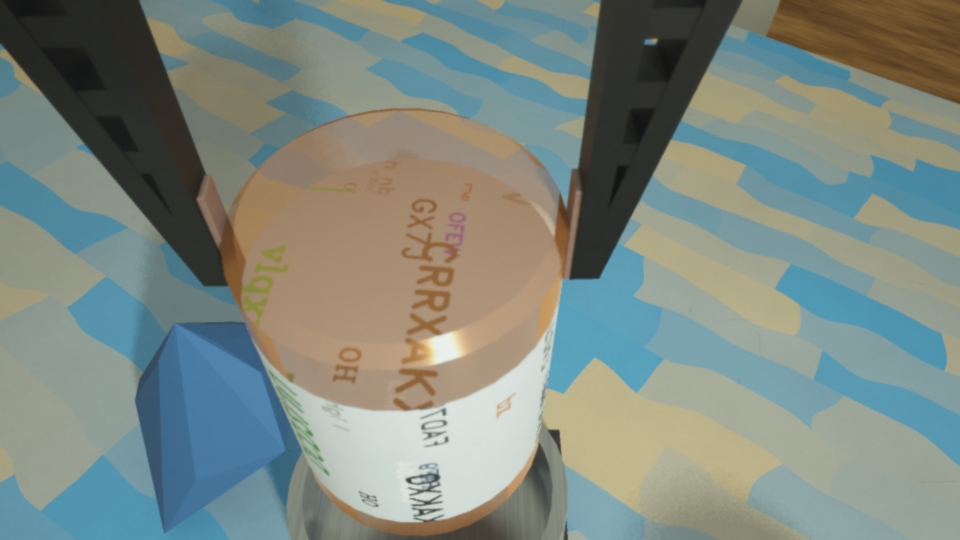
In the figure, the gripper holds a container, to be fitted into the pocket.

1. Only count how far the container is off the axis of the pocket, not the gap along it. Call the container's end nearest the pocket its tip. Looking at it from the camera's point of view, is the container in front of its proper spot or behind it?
behind
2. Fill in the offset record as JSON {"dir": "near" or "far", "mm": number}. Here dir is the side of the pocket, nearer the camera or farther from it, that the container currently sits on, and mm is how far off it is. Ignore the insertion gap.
{"dir": "far", "mm": 1}
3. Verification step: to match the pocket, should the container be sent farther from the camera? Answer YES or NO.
NO
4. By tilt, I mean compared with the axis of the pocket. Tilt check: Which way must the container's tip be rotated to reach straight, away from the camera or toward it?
The tip must be rotated 9° toward the camera.
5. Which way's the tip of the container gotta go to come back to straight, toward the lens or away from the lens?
Toward
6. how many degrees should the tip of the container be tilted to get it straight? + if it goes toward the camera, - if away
+9°
